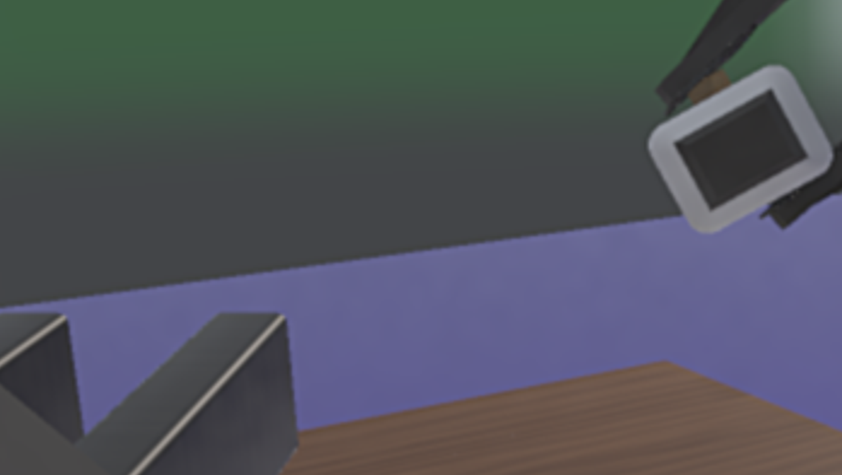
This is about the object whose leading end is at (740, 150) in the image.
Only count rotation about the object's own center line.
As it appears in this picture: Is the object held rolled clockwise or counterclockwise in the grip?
clockwise
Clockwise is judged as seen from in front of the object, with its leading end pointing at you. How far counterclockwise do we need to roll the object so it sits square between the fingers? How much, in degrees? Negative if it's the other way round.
14
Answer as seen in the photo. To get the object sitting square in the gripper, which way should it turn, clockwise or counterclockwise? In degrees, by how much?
counterclockwise, 14°
